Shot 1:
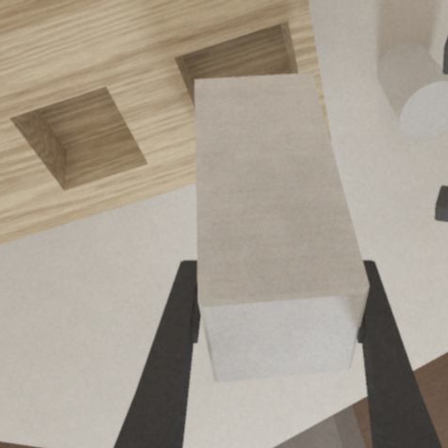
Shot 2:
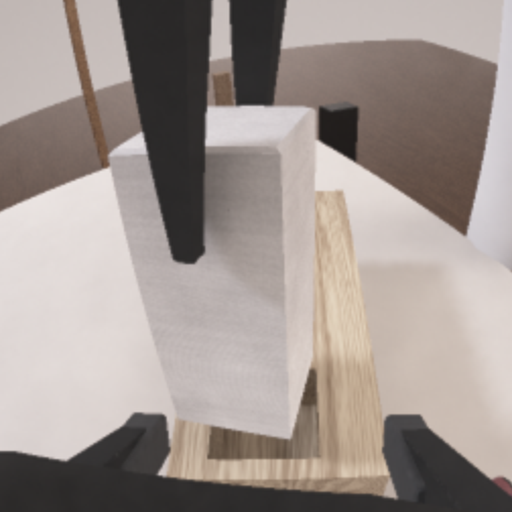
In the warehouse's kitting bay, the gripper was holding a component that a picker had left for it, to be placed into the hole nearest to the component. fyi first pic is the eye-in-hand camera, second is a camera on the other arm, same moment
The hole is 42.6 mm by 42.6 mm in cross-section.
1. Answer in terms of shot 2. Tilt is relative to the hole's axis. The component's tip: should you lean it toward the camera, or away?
away
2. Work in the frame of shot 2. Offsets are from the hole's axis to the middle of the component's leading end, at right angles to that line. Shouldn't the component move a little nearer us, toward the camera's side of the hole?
Yes
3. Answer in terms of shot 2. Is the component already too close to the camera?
No
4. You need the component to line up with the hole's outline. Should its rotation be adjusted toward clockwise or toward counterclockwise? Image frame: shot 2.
It should be adjusted toward counterclockwise.
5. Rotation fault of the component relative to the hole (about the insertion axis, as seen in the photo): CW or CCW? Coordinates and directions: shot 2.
CW
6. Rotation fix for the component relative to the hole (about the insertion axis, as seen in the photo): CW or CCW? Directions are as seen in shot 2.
CCW
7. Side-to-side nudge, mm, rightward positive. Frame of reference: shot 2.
4.5 mm
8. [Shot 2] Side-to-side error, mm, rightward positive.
-4.5 mm
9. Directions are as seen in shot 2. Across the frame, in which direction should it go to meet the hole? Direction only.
right
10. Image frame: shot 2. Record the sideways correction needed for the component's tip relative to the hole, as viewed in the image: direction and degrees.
Right, 2°
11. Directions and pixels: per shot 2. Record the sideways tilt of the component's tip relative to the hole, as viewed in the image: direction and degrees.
Left, 2°
